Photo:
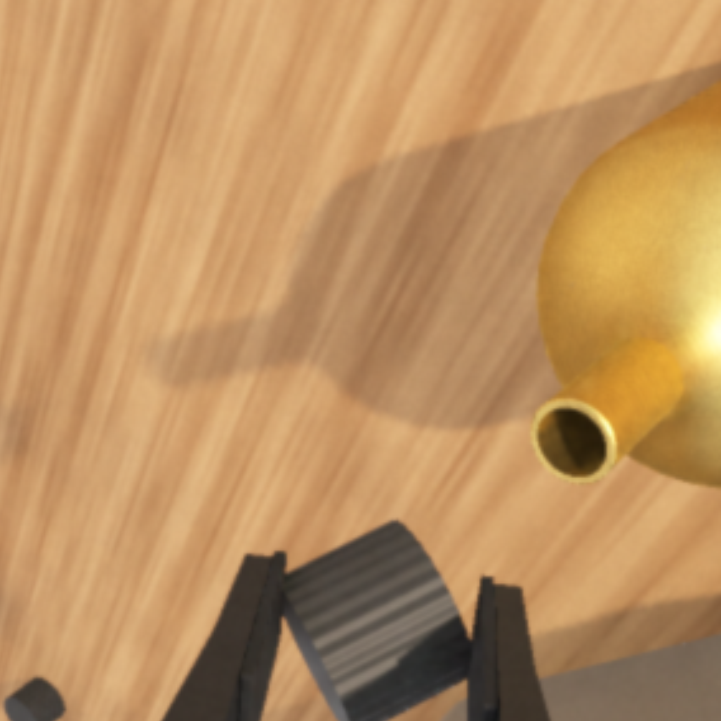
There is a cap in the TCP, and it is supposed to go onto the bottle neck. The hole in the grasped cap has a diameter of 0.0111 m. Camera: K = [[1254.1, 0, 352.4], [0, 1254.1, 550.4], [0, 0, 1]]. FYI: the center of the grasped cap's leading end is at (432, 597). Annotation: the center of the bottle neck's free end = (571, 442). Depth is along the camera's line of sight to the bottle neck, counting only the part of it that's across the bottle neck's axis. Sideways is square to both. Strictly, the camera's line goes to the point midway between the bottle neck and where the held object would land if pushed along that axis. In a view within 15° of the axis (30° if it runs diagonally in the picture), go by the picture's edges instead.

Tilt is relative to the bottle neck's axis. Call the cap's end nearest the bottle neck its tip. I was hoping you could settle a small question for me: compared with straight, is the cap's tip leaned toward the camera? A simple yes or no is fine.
Yes

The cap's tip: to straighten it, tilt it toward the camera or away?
Away, by 32°.

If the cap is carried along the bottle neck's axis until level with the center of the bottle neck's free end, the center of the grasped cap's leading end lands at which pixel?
(581, 456)

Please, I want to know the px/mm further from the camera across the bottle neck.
7.5

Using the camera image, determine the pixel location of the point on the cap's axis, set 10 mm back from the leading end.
(335, 647)

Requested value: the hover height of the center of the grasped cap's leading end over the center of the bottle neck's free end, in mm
30.2 mm

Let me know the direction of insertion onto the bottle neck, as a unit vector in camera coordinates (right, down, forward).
[0.57, -0.48, 0.67]

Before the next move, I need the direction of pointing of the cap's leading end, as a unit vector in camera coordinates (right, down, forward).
[0.88, -0.44, 0.16]

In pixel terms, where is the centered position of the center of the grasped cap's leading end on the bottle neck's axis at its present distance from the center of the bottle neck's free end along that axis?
(421, 581)

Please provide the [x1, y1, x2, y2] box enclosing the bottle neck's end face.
[529, 399, 614, 484]

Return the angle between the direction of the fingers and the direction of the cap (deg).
65 deg

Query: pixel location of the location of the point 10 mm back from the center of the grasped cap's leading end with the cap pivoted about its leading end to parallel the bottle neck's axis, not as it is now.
(371, 656)
